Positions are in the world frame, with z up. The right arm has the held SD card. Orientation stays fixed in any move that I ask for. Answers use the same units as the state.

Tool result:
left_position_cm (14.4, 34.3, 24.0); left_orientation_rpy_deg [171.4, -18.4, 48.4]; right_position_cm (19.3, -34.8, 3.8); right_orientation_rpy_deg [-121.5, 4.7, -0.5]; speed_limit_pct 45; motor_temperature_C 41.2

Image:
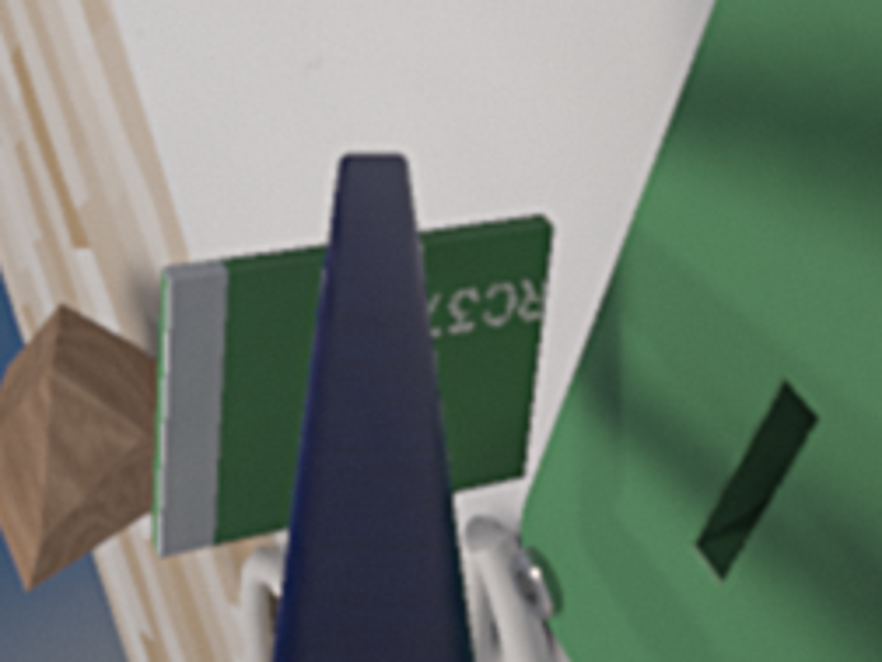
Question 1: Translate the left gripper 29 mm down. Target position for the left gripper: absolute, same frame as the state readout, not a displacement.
(14.4, 34.3, 21.1)
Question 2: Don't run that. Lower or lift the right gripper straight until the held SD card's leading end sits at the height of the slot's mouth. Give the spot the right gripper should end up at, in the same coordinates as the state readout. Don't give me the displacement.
(19.3, -34.8, 3.0)
